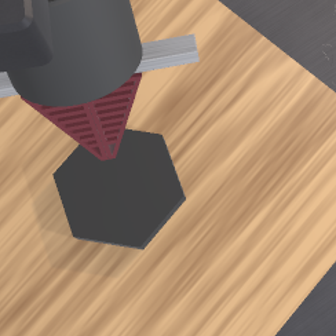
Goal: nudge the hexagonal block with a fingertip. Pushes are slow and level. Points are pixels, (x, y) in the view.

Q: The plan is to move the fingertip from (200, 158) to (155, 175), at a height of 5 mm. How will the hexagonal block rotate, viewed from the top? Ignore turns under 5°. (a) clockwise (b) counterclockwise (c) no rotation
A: c

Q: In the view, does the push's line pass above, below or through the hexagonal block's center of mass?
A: Through it

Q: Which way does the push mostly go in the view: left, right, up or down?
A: left
